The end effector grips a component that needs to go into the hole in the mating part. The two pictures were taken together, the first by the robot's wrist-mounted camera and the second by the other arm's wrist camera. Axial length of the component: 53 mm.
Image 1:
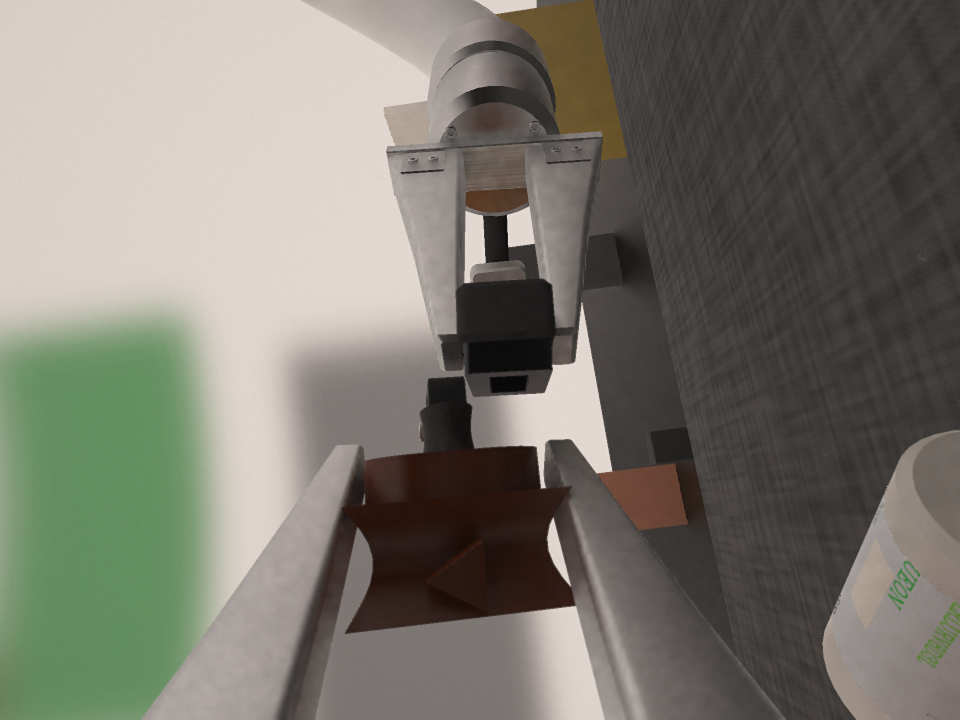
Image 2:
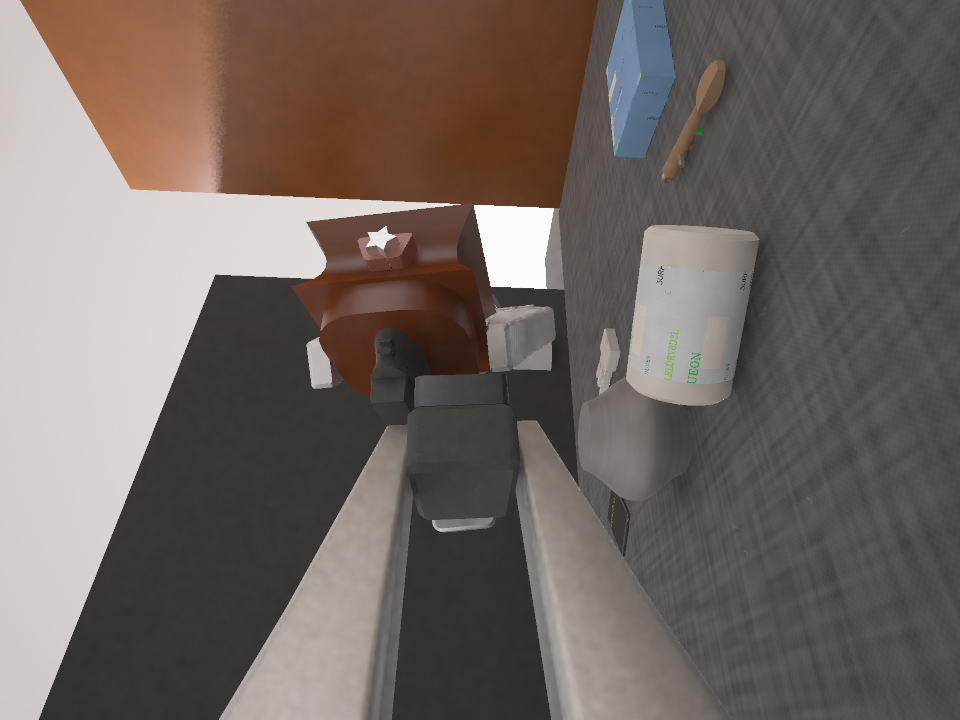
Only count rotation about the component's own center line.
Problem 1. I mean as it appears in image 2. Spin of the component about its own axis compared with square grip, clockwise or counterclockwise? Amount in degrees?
Counterclockwise, 4 deg
